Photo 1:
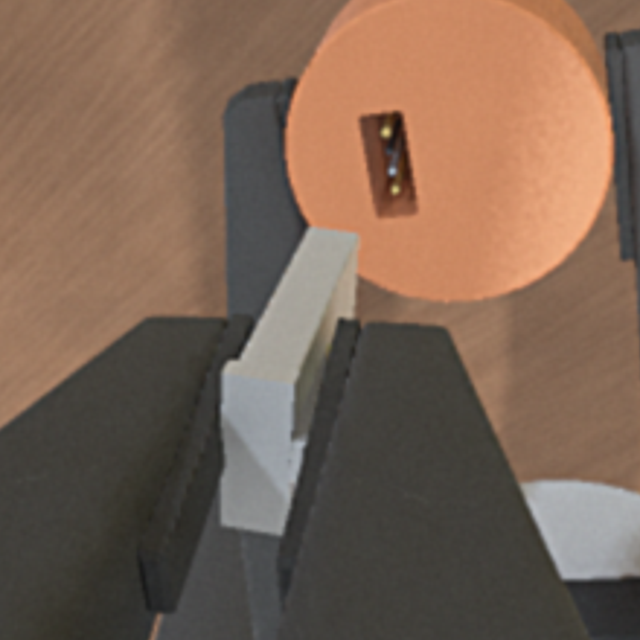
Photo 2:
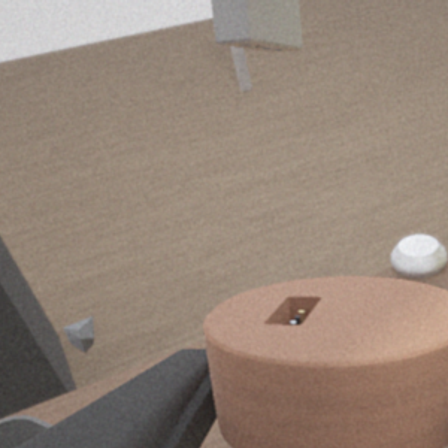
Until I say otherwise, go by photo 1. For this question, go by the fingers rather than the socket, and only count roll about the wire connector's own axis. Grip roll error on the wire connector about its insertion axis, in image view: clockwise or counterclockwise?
clockwise
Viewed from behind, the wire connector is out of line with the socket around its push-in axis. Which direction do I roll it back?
Counterclockwise
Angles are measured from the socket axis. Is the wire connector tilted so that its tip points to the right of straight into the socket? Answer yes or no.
yes
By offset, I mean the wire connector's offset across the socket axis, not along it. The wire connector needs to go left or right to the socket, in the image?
Right
